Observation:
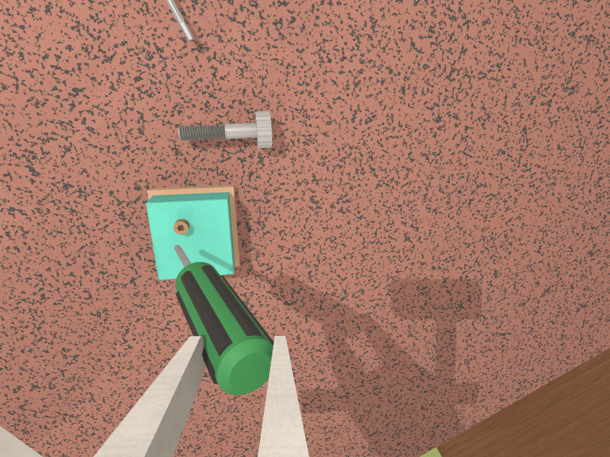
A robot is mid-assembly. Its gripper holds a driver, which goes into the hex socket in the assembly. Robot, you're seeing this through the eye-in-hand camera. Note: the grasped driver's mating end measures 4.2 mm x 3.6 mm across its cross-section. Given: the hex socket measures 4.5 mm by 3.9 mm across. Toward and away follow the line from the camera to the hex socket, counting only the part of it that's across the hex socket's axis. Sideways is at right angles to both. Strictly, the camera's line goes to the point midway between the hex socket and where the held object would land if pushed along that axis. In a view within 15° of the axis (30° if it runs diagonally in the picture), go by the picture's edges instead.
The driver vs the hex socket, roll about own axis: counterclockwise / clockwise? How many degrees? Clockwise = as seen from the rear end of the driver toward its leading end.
Can't tell exactly from this view: probably between 25 degrees clockwise and 14 degrees counterclockwise. I'd look again from closer, or from another side.
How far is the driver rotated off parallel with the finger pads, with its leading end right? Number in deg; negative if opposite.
-30
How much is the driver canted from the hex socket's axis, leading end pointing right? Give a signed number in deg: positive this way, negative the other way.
-17
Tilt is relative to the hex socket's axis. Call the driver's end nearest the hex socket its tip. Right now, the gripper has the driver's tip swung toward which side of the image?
Left
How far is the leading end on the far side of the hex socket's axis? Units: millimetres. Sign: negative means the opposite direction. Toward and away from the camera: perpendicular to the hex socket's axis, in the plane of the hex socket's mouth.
5.9
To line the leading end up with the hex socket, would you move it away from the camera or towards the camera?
towards
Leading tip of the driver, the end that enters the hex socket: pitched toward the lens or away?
Away
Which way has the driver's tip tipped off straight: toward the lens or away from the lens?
Away from the lens, by 11°.
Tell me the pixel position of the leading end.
(177, 247)
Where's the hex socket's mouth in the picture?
(180, 228)
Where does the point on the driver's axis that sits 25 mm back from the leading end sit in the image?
(186, 262)
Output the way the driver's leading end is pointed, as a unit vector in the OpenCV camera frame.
[-0.49, -0.28, 0.82]
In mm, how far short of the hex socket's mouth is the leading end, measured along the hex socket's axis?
16.7 mm
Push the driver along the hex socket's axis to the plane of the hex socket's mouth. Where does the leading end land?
(181, 237)
